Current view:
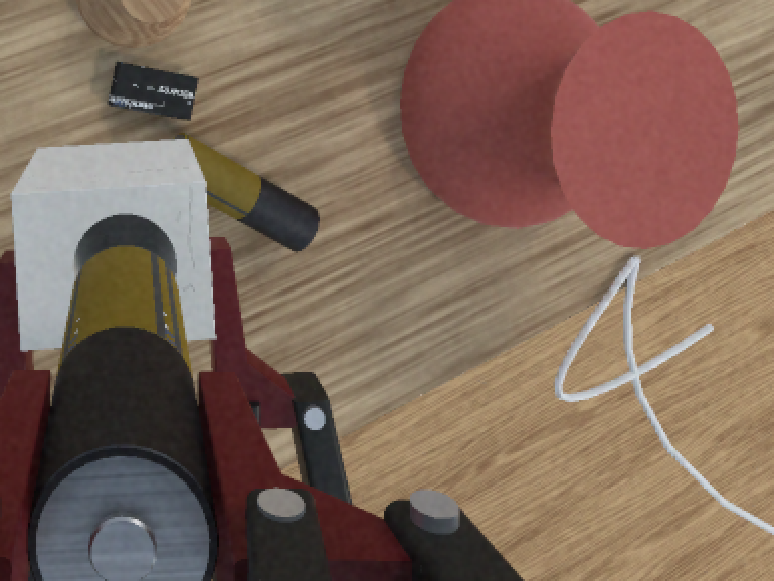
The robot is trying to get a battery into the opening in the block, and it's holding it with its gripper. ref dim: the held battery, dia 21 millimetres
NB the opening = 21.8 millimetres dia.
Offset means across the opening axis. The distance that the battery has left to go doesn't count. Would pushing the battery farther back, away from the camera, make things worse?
Yes
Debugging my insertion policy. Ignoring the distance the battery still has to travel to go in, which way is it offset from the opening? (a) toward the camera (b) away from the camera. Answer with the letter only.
b
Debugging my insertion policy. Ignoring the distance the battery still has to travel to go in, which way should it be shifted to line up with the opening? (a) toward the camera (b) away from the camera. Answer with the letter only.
a
